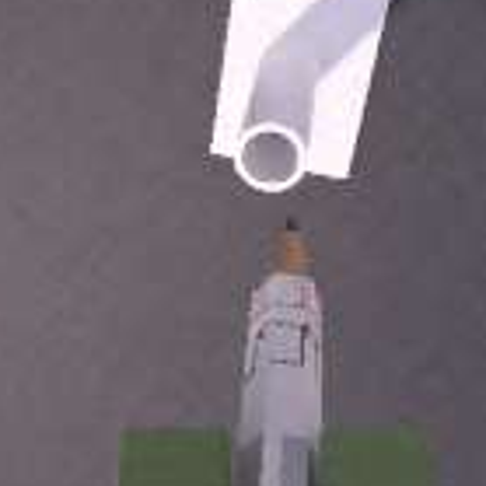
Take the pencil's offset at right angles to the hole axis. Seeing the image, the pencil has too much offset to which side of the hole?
The right
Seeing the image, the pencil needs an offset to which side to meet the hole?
The left
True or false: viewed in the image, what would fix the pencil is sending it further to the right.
False
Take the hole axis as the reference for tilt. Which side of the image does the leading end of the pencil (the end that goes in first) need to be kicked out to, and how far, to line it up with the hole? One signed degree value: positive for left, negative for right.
-3°
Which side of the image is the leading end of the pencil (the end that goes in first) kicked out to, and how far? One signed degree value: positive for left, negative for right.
3°
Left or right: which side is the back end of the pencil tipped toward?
Right
